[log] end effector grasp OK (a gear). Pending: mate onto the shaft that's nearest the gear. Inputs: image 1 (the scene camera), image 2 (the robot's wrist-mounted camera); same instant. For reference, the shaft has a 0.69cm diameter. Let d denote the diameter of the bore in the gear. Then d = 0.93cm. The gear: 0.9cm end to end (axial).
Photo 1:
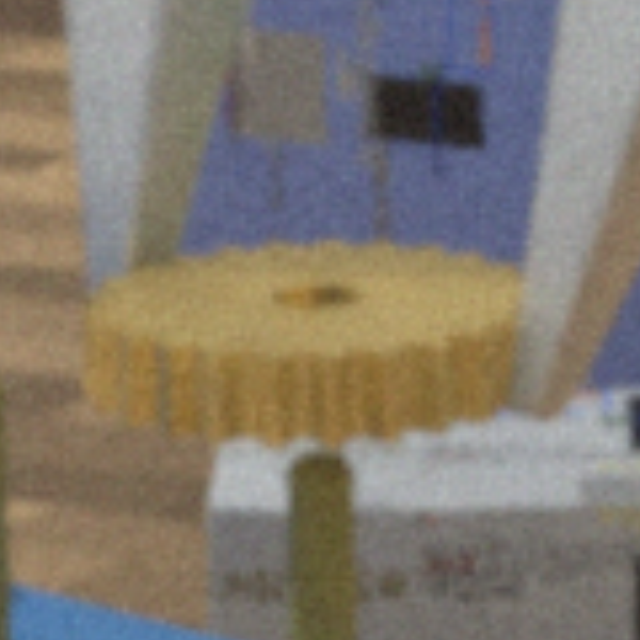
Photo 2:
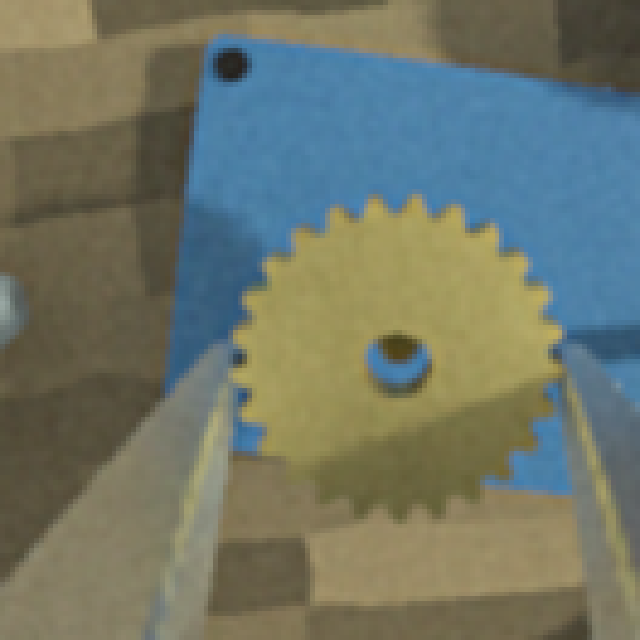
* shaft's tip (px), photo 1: (320,456)
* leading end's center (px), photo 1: (318,382)
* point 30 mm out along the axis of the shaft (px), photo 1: (315,169)
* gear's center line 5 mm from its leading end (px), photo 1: (317,334)
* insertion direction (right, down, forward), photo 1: [-0.01, 0.98, 0.20]
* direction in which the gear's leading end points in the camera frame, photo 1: [-0.01, 0.98, 0.20]
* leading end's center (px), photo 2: (397,352)
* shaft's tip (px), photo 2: (398,343)
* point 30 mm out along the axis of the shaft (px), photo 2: (398,391)
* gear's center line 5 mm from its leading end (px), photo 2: (397,359)
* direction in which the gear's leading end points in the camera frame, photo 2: [0.00, -0.14, 0.99]
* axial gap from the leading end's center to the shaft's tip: 7.9 mm
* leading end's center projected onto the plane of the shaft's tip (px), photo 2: (397,341)
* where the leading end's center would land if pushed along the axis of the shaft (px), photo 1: (319,457)

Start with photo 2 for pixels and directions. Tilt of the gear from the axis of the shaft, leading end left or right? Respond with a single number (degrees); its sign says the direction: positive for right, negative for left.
0
